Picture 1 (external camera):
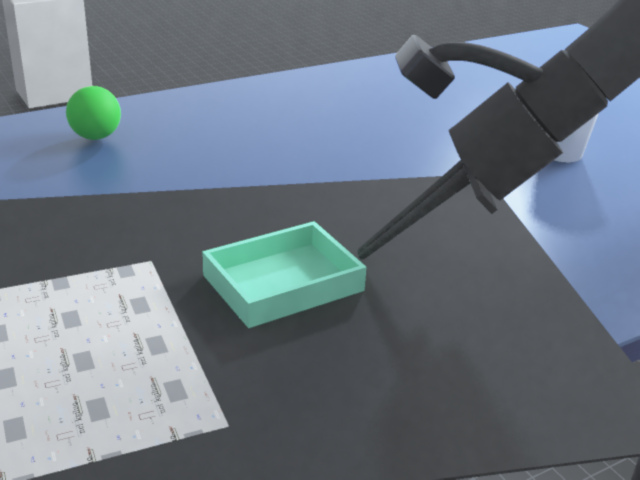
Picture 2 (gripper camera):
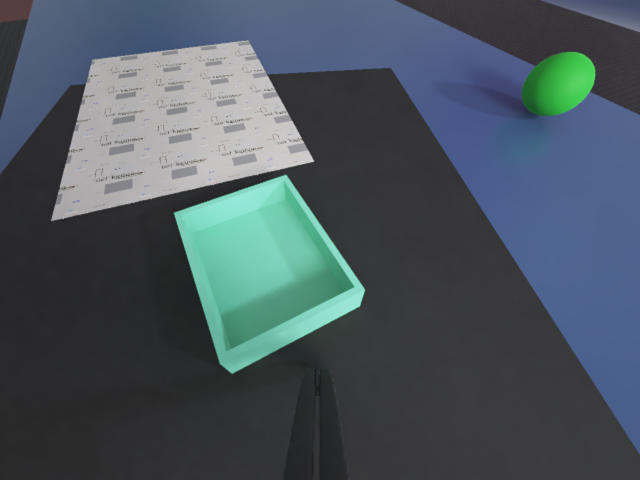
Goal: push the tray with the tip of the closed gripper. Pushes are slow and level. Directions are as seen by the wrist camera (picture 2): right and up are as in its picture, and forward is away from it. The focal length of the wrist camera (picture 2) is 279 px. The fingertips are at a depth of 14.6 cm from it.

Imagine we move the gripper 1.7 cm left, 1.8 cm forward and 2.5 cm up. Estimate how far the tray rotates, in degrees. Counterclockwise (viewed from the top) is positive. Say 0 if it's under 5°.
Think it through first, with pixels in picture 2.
The push goes from (317, 372) to (289, 316).
In picture 2, it goes mostly up.
The center of mass is at (264, 261).
The push's line passes through the center of mass.
Pushing up, through the center of mass, slides it with almost no turn.
Answer: 0

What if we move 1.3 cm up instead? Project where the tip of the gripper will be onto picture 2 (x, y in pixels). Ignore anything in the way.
(317, 346)
